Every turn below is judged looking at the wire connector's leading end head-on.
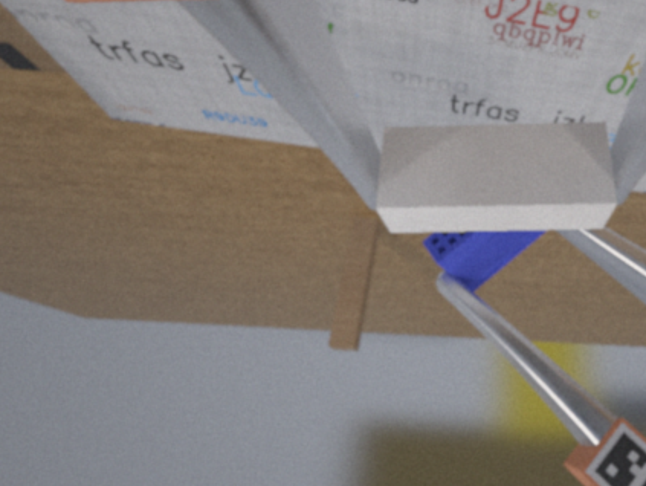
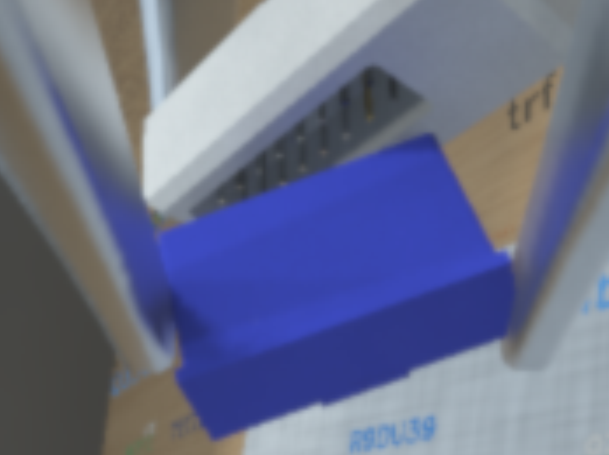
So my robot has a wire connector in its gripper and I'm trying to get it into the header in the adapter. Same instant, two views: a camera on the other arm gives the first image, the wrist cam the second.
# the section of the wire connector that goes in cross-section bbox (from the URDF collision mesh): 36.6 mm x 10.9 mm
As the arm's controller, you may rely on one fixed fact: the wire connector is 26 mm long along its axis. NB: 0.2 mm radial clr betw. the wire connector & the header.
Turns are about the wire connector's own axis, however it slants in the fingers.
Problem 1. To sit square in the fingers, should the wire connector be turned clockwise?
no
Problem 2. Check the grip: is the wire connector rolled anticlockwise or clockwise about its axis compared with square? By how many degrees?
14° clockwise
